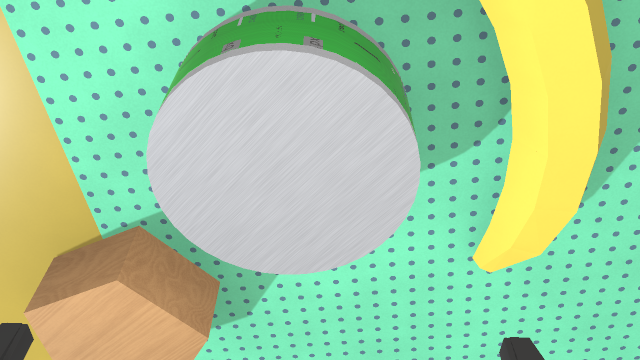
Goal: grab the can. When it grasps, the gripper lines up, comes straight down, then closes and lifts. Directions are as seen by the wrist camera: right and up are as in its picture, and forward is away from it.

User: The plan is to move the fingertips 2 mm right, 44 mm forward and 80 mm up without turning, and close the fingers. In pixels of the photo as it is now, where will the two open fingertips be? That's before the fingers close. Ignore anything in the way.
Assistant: [112, 21] and [462, 32]

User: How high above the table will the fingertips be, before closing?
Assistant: 17 mm

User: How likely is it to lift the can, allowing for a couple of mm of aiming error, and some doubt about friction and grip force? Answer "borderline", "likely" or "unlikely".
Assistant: unlikely
